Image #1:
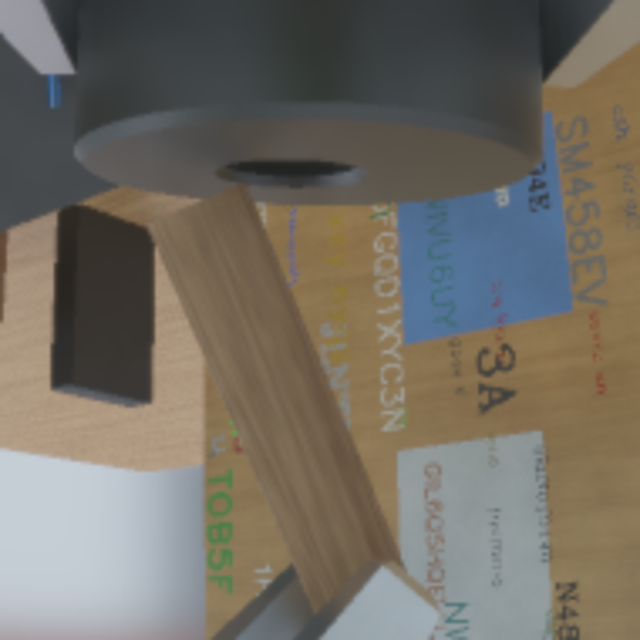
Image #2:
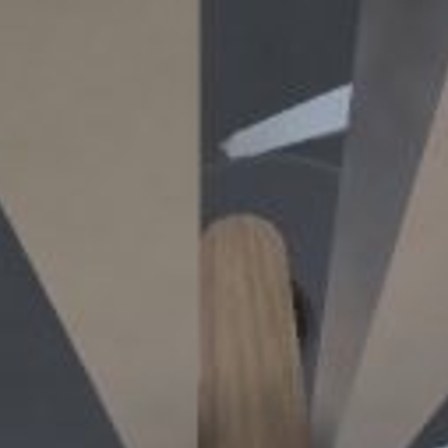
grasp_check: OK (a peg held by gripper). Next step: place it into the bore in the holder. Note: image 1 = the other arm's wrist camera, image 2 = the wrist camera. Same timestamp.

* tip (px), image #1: [196, 203]
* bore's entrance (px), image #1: [291, 174]
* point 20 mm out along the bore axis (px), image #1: [288, 332]
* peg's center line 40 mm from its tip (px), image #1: [318, 491]
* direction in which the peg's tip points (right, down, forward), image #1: [-0.39, -0.91, -0.11]
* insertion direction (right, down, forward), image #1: [0.02, -1.00, 0.04]
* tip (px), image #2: [241, 253]
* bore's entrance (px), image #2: [253, 327]
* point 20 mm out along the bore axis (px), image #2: [261, 336]
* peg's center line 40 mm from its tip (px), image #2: [250, 392]
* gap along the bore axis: 4.2 mm
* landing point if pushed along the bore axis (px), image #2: [240, 253]
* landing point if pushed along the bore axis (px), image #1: [196, 170]

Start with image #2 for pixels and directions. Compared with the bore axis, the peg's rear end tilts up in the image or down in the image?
down

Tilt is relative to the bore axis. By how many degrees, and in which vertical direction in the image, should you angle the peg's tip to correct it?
26° down

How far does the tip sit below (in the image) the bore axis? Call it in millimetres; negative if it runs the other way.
-11.8

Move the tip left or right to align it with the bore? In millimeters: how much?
right, 2.3 mm

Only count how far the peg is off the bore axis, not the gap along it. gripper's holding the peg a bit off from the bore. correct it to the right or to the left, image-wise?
to the right
